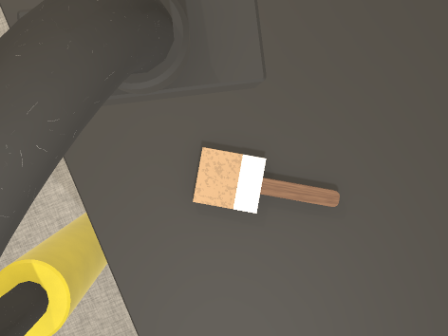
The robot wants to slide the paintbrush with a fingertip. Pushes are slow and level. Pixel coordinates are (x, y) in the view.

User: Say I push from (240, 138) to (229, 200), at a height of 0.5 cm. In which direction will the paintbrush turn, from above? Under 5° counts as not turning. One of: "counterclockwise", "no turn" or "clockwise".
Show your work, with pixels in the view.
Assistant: In the view, it goes mostly down.
The center of mass is at (252, 183).
The push's line passes left of the center of mass.
Pushing down, left of the center of mass, turns it counterclockwise.
Answer: counterclockwise
